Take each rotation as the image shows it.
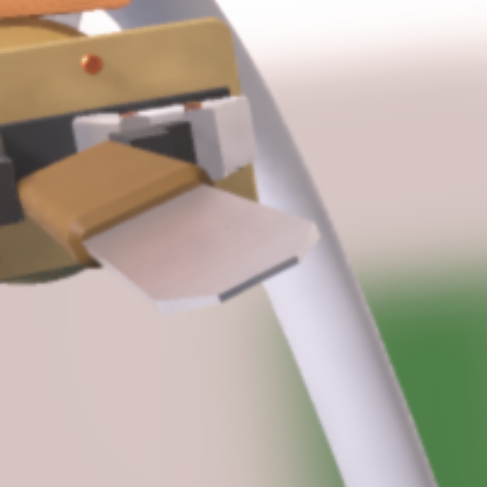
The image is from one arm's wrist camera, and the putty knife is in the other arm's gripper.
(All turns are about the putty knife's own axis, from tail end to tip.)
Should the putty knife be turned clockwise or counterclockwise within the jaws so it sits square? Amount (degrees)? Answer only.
15 deg clockwise
